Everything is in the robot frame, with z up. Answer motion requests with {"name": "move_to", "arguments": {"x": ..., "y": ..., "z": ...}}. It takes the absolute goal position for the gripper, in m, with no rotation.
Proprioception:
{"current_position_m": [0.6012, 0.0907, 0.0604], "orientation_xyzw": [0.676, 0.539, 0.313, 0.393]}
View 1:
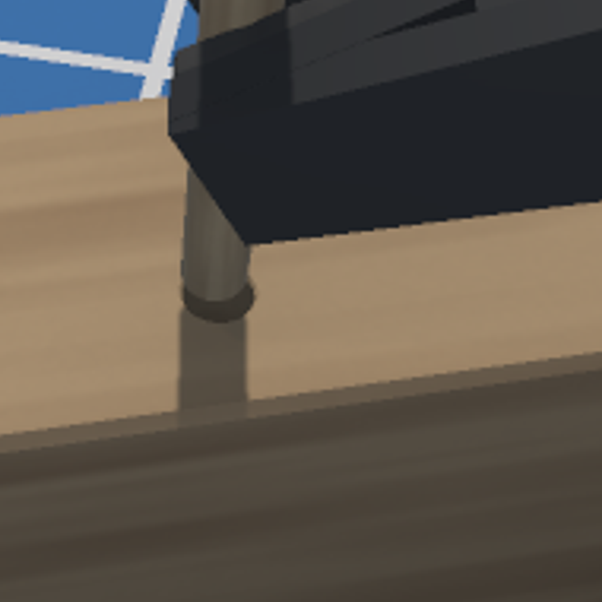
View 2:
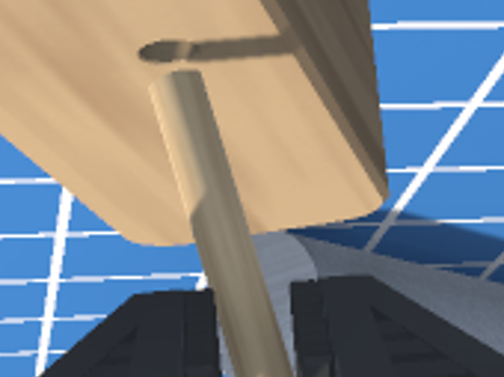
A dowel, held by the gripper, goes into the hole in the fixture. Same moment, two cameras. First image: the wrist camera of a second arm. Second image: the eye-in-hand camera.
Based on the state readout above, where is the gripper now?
[0.6012, 0.0907, 0.0604]
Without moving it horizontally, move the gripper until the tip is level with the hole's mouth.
{"name": "move_to", "arguments": {"x": 0.6012, "y": 0.0907, "z": 0.0579}}
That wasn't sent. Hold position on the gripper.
{"name": "move_to", "arguments": {"x": 0.6012, "y": 0.0907, "z": 0.0604}}
